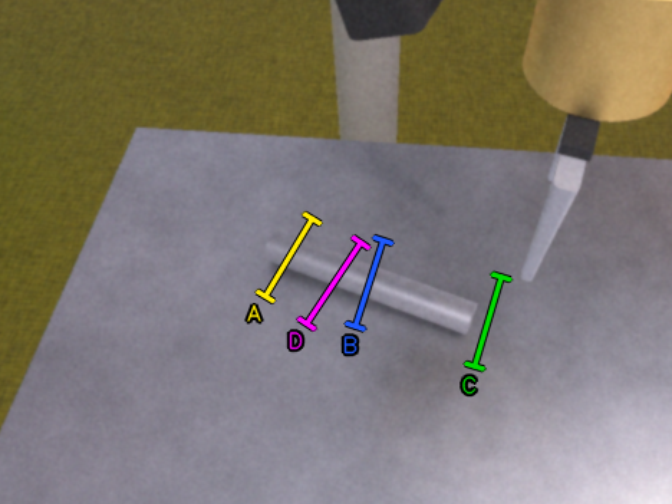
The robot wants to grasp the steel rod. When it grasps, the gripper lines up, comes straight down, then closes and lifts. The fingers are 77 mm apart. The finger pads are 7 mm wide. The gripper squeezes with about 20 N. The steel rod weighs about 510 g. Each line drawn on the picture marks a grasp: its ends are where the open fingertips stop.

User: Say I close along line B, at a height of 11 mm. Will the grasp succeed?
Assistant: Yes.
